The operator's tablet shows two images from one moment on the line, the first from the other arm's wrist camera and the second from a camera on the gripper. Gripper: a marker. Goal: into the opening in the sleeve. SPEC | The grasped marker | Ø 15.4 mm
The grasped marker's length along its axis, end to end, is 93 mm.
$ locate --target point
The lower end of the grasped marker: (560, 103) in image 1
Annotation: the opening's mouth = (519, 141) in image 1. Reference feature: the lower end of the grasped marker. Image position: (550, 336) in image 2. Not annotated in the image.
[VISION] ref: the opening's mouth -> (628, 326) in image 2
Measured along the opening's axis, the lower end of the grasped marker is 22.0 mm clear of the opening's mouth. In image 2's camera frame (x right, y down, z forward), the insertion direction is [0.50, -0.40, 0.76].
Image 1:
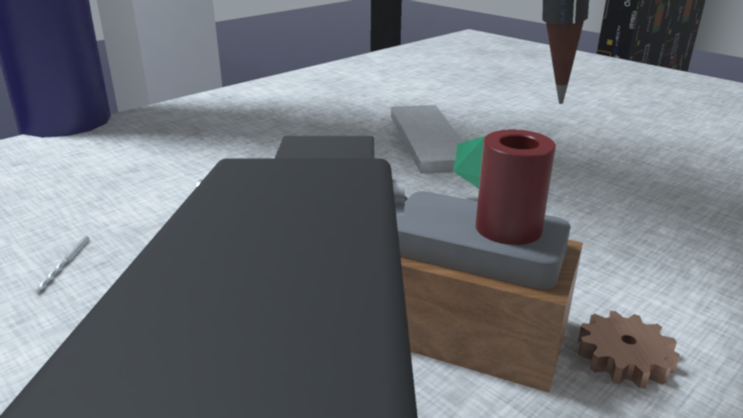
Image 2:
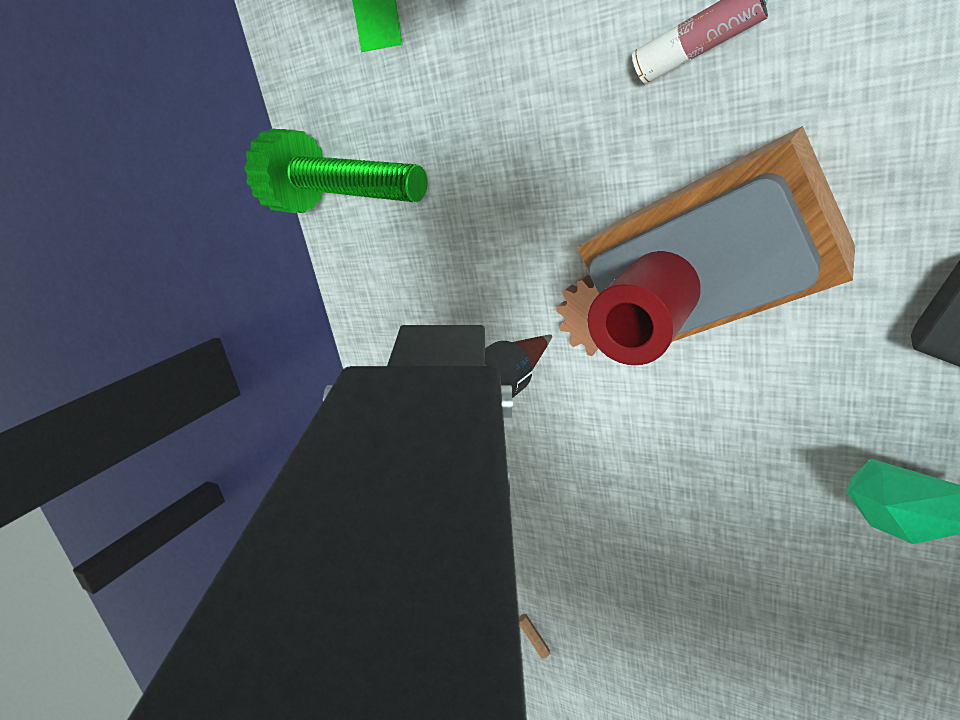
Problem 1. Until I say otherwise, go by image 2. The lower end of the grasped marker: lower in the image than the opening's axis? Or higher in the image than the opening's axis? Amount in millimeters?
Higher, 0.7 mm
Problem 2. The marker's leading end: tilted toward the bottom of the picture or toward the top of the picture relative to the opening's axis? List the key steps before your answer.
Leading end at (550, 336)
30 mm back along its center line: (509, 365)
If it were straight, that would be at (506, 376)
The difference has a component of 11.4 px toward the top of the picture
At about 3.1 px/mm, that's 11.4 / 3.1 = 3.7 mm
Its back end leans asin(3.7 / 30) = 7° that way, so its leading end points toward the bottom of the picture
Final answer: Down
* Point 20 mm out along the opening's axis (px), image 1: (525, 94)
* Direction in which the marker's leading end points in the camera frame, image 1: [0.11, 0.86, 0.51]
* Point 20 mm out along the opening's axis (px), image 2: (608, 349)
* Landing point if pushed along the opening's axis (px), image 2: (576, 313)
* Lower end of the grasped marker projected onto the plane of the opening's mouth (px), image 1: (552, 157)
